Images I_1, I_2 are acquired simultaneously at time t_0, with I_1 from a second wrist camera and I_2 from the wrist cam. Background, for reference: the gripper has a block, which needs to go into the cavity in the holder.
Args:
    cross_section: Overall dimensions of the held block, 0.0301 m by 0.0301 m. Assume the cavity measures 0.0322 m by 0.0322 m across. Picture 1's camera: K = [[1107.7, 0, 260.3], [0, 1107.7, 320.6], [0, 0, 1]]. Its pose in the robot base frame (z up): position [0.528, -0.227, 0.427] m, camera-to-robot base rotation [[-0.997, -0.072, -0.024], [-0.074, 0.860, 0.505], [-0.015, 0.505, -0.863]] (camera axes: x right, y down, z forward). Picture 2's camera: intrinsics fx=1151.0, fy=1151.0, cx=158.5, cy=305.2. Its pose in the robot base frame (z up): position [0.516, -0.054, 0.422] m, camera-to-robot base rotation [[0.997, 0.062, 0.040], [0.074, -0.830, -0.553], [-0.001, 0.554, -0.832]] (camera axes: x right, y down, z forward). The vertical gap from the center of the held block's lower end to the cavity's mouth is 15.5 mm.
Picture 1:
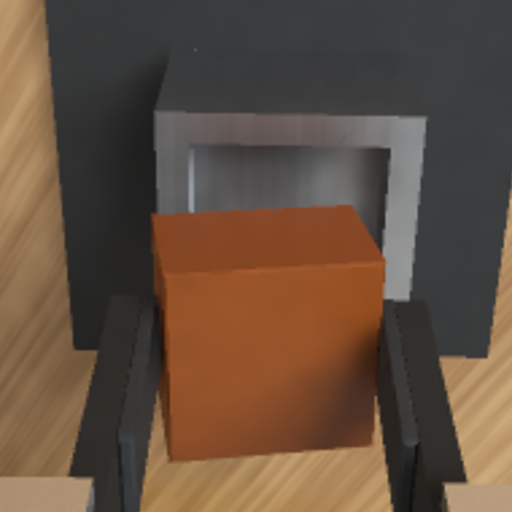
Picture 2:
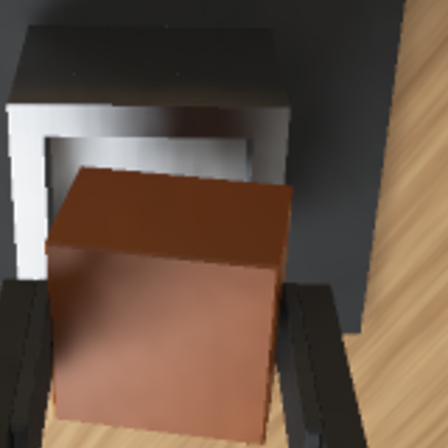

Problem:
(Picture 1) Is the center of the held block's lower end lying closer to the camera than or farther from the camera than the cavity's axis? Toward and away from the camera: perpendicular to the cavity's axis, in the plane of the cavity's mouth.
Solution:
Farther
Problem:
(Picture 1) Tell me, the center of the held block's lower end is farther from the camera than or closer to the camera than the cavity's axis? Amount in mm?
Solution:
3.1 mm farther
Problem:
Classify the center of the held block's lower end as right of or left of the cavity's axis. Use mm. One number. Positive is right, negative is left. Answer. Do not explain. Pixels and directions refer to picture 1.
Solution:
-5.4
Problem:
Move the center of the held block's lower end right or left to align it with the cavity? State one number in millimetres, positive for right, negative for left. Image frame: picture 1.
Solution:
5.4
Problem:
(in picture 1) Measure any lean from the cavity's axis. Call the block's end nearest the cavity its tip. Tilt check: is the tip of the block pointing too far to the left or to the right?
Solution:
left
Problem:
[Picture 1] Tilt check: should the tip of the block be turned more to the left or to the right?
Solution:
right
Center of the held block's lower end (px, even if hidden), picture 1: (251, 298)
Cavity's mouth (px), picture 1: (286, 237)
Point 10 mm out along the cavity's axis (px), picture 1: (287, 265)
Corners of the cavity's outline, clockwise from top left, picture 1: (187, 143), (391, 147), (377, 322), (191, 319)
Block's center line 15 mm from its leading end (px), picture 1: (267, 345)
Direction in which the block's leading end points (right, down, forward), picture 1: [-0.16, -0.47, 0.87]
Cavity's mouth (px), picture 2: (147, 229)
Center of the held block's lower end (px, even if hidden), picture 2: (183, 263)
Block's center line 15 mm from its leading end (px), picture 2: (166, 323)
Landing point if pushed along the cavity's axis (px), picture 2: (181, 212)
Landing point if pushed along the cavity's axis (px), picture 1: (253, 253)
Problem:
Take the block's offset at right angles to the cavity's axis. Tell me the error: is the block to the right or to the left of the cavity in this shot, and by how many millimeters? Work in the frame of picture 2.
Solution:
To the right, 5.5 millimeters
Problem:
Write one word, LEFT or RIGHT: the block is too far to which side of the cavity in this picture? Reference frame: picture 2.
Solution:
RIGHT
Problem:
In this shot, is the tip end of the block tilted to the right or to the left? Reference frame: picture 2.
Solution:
It's tilted to the right.
